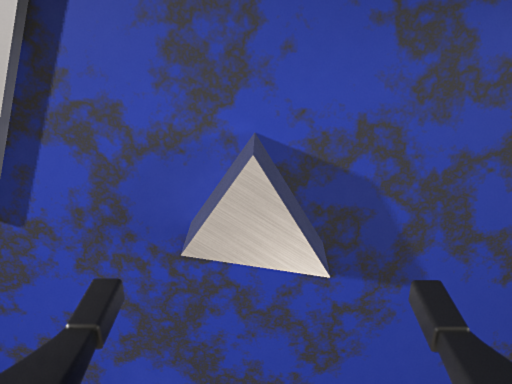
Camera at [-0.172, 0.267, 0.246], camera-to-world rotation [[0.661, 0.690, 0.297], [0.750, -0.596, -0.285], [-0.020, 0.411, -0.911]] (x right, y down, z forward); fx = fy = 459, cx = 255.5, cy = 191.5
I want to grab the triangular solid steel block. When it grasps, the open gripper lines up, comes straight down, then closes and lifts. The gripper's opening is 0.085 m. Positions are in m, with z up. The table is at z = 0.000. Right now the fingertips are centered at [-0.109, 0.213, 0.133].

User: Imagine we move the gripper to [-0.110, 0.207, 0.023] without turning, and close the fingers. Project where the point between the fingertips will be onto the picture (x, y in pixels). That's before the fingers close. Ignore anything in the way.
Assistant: [256, 166]

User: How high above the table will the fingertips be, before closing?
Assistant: 0.023 m

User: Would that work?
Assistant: No.
